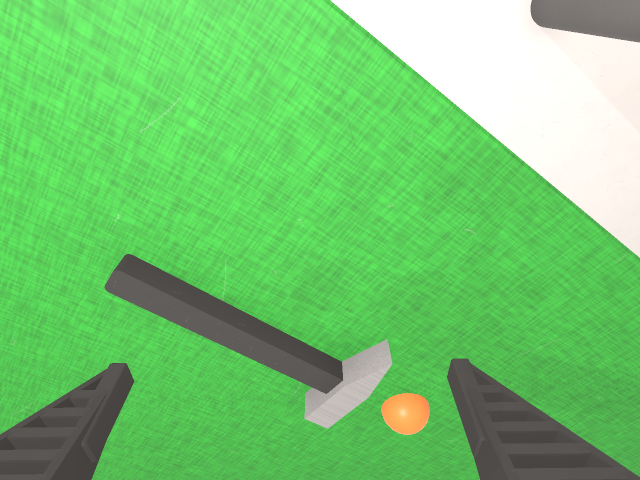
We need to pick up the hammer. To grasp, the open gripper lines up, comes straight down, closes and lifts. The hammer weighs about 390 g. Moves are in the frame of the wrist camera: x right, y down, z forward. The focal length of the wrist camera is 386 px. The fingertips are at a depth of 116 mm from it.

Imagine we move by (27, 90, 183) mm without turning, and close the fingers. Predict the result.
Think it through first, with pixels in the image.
Open fingertips: (281, 406) and (404, 405)
Their height above the table: 33 mm
Way in: clear.
Between the pads: nothing. They close 9 mm short of it.
Answer: The fingers miss it, and close on air.

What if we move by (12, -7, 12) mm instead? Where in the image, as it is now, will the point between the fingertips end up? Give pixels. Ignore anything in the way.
(328, 337)

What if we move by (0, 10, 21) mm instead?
(294, 376)

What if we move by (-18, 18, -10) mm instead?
(220, 447)

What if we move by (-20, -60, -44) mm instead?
(160, 127)

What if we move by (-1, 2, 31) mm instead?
(293, 348)

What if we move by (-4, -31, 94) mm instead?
(295, 253)
